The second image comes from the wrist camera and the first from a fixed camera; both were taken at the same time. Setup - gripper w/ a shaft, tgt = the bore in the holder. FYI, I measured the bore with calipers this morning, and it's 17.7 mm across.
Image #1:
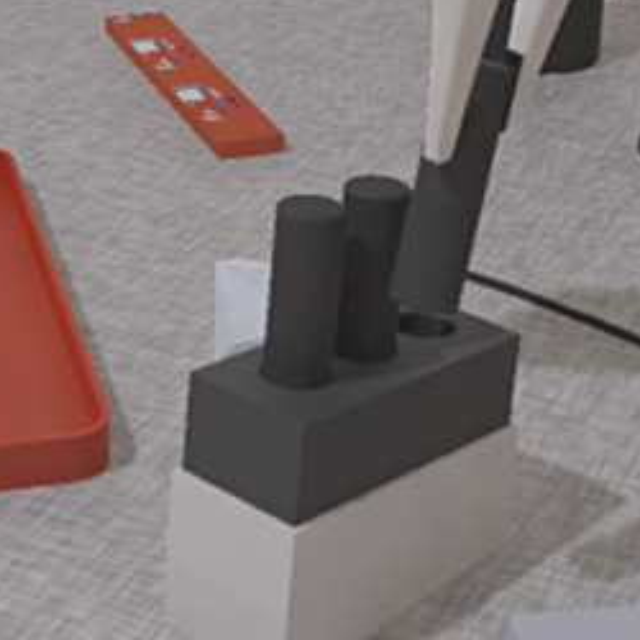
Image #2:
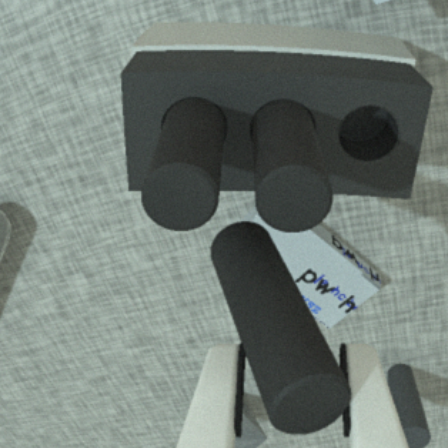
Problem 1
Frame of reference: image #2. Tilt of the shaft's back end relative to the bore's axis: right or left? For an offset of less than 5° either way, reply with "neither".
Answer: Right
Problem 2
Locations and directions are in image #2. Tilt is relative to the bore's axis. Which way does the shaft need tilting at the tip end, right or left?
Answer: Right
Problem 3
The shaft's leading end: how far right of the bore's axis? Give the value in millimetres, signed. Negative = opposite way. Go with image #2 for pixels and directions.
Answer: -42
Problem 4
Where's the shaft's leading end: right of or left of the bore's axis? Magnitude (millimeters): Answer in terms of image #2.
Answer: Left, 42 mm
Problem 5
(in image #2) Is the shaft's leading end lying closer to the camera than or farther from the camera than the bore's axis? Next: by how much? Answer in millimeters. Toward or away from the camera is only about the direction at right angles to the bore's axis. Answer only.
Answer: Farther, 15 mm
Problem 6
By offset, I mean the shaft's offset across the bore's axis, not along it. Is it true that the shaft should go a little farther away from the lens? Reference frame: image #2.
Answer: No
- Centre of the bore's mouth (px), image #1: (422, 323)
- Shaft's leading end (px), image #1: (422, 305)
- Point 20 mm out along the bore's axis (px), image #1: (430, 253)
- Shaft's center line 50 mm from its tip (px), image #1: (469, 103)
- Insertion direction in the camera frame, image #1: [-0.09, 0.96, 0.25]
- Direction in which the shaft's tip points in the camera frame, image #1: [-0.22, 0.97, 0.06]
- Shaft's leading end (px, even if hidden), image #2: (240, 247)
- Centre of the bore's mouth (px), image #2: (369, 135)
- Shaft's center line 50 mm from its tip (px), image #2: (295, 371)
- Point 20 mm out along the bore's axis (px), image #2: (383, 163)
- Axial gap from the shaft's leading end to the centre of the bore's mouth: 23 mm
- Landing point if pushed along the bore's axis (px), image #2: (240, 206)
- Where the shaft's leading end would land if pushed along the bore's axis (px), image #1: (413, 394)
